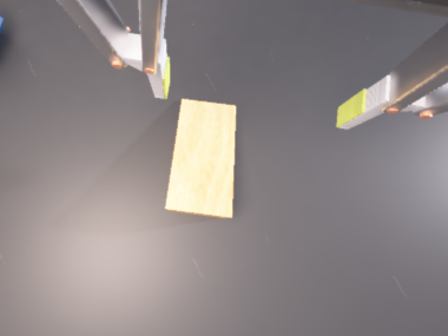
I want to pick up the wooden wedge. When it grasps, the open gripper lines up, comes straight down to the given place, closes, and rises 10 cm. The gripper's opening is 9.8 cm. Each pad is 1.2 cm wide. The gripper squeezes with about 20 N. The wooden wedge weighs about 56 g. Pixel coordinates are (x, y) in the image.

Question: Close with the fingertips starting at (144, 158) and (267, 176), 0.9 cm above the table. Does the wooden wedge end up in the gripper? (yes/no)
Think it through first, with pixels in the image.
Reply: Way in: clear.
The fingers overlap it by 1.9 cm from their tips.
Width at the pads: 4.5 cm
Once gripped, the pads press on it head-on.
Weight: about 56 g
Center of mass: (201, 170), 0.4 cm horizontally from the middle of where it's gripped
The pads can hold that.
Answer: yes
